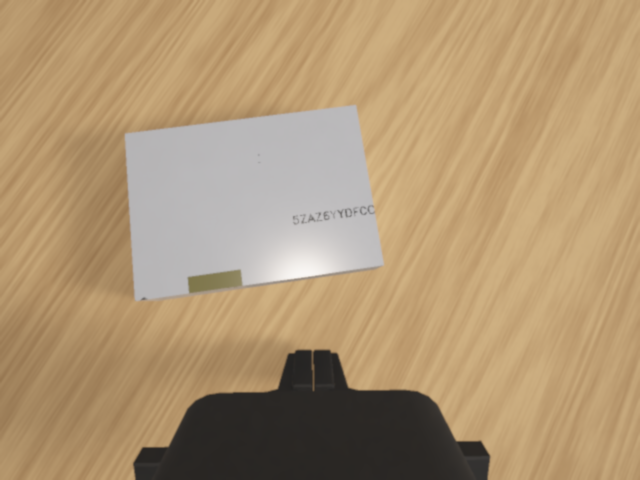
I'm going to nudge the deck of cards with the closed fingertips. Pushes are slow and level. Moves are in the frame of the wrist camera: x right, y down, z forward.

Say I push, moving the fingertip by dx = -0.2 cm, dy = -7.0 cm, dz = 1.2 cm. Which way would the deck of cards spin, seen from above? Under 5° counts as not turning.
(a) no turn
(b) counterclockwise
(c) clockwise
b
